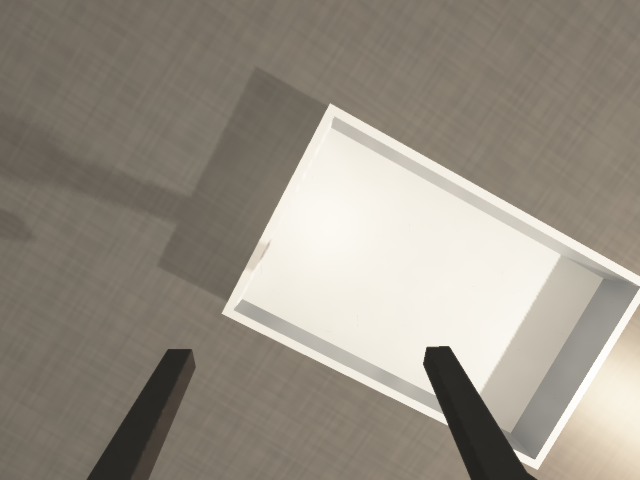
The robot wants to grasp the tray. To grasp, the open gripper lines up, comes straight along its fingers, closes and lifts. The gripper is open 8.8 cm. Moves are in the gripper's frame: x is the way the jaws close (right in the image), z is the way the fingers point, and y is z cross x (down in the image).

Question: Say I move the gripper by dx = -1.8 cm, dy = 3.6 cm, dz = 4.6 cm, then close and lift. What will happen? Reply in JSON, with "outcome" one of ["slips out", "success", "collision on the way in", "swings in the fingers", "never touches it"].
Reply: {"outcome": "collision on the way in"}
